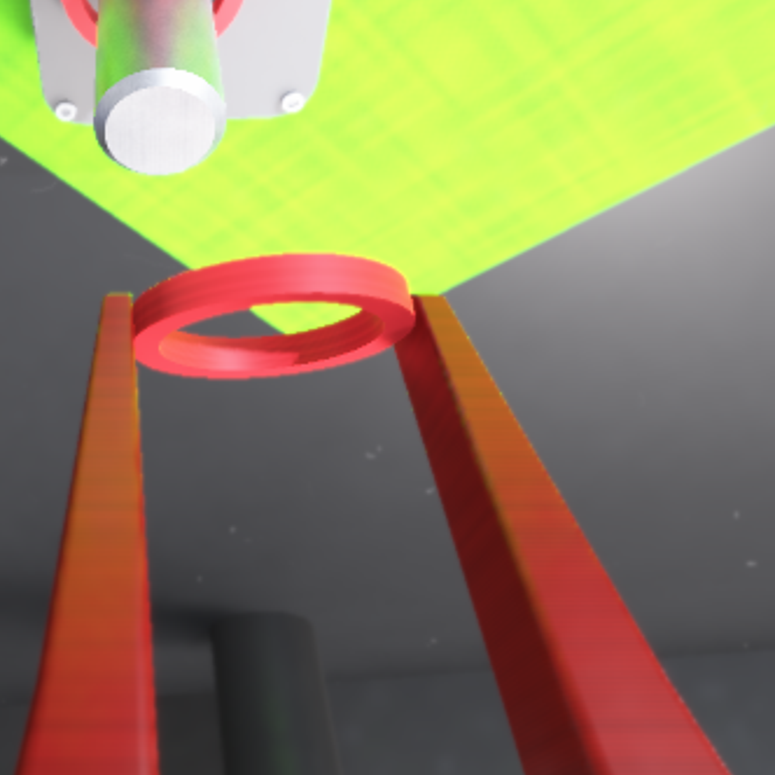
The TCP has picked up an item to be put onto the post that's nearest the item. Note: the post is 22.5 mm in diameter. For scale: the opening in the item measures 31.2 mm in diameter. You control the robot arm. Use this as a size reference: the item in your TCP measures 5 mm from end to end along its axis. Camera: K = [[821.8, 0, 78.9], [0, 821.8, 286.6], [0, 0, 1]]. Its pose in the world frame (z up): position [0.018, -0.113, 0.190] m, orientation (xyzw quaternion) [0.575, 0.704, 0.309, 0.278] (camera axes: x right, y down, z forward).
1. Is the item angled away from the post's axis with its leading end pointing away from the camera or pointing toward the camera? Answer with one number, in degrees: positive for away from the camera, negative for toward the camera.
-20

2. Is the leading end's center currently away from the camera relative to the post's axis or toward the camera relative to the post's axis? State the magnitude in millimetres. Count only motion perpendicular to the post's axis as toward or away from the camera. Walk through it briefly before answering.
Leading end at (264, 305), post at (159, 132)
Gap along the axis ≈ 34.1 mm
Pushed straight on, it lands at (242, 152)
Its miss has a component of 29.3 px away from the camera
Scale that way ≈ 4.61 px/mm
Offset = 29.3 / 4.61 = 6.4 mm
Answer: 6.4 mm away

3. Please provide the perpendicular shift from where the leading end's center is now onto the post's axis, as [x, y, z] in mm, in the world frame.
[-1.1, -14.9, 0.0]

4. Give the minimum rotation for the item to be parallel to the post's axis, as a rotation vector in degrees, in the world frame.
[8, -19, 0]

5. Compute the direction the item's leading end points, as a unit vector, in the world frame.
[-0.32, -0.13, -0.94]
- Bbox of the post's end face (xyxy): [104, 86, 214, 173]
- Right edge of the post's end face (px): (215, 125)
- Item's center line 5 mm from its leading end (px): (268, 338)
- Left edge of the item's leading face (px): (130, 317)
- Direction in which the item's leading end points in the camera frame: [-0.04, -0.93, 0.36]
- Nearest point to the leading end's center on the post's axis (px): (166, 285)
